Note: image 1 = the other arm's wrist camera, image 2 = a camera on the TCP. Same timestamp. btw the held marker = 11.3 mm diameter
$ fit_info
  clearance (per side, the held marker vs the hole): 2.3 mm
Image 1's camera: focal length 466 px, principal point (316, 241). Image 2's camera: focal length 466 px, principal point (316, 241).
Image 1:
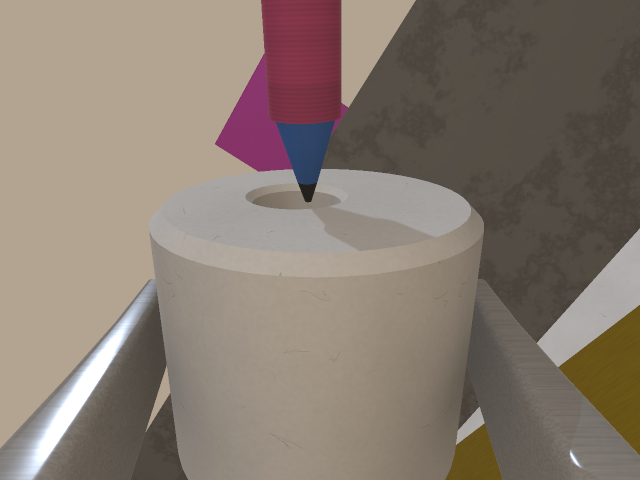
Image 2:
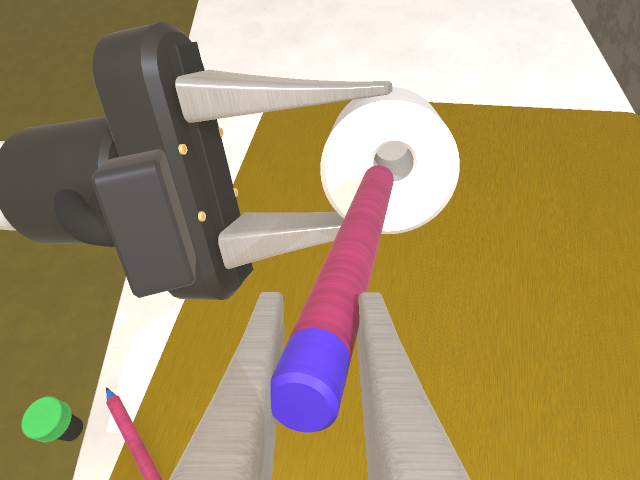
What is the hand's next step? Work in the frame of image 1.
Tilt the held marker's tail end 5° farther from the camera, pivoting on its leading end. Move the held marker 1.9 mm left and 4.9 mm farther from the camera. Then slide it straight in.
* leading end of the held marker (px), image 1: (308, 201)
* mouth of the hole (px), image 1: (296, 195)
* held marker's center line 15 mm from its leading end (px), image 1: (305, 109)
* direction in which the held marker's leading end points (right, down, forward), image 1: [0.02, 0.90, 0.44]
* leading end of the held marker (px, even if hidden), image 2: (381, 170)
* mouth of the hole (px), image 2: (393, 163)
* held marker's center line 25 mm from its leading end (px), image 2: (375, 188)
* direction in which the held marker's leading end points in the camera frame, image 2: [0.22, -0.40, 0.89]
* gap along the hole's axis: 0.2 mm
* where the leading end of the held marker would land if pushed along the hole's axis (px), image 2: (381, 170)
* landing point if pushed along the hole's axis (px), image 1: (308, 202)

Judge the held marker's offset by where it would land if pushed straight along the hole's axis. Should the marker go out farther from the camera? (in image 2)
No

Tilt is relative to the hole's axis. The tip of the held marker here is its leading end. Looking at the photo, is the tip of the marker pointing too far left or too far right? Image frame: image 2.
It's pointing too far right.

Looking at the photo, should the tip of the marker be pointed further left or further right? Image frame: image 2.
It should be pointed further left.
